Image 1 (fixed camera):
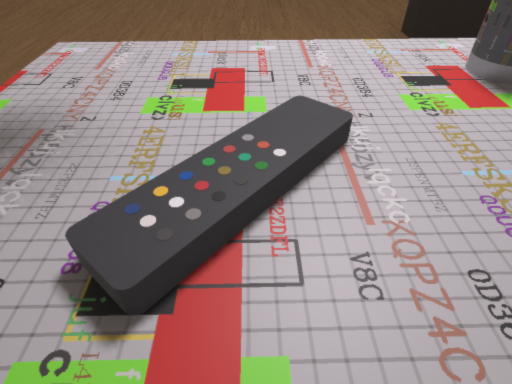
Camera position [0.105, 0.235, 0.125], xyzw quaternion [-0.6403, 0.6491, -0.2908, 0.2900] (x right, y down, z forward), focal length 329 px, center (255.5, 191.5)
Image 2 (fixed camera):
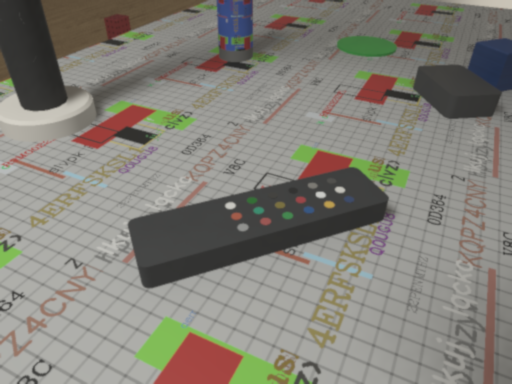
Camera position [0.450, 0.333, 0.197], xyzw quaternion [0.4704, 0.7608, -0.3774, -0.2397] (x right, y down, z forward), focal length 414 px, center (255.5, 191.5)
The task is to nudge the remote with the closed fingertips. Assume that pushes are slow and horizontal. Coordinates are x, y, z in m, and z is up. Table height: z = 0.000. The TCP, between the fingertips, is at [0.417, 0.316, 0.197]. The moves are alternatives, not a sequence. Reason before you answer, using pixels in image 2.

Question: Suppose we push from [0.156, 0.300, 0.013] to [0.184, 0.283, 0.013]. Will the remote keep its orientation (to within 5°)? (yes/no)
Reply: Center of mass: [263, 219]
Path: [378, 169] to [348, 181]
The line of the push goes through the center of mass.
That leaves almost no lever to turn it.
Answer: yes

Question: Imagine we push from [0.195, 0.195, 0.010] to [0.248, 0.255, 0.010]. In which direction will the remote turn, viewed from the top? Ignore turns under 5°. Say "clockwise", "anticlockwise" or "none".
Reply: Center of mass: [263, 219]
Path: [240, 163] to [281, 222]
Looking along the push, its line passes 0.011 m left of the center of mass.
Pushing on the left turns it clockwise.
Answer: clockwise

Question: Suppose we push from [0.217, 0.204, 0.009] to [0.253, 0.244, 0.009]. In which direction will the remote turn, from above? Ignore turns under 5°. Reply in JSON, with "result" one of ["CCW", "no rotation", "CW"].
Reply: Center of mass: [263, 219]
Path: [237, 180] to [265, 222]
The line of the push goes through the center of mass.
That leaves almost no lever to turn it.
Answer: {"result": "no rotation"}
